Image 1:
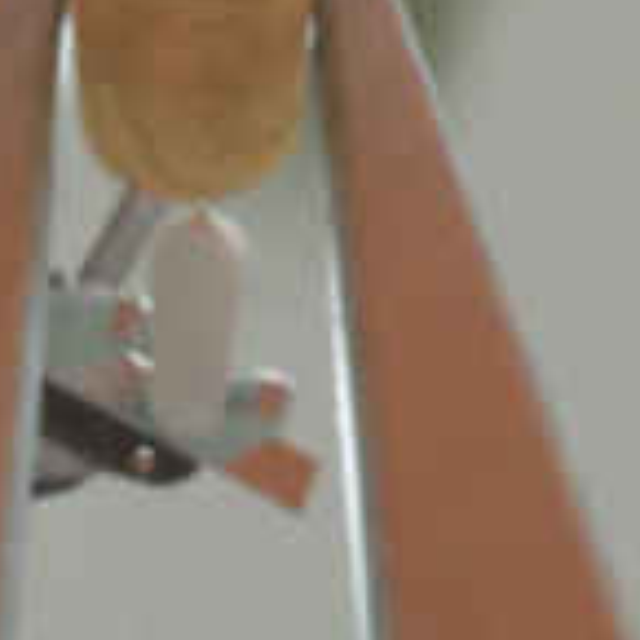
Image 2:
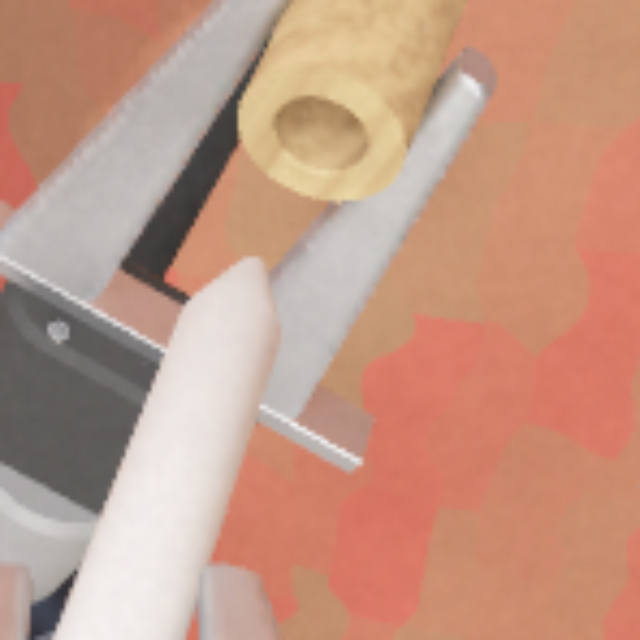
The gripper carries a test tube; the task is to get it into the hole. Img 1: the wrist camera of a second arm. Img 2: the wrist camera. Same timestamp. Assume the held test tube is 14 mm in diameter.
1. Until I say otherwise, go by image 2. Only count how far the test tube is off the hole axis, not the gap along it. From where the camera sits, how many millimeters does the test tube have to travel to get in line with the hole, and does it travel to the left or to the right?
1 mm, to the right
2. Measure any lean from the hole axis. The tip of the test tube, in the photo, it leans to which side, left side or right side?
left
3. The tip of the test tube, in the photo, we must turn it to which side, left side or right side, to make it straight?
right
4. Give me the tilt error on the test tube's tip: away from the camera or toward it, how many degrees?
Away from the camera, 9°
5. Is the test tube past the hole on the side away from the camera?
No
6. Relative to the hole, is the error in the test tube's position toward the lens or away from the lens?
Toward the lens
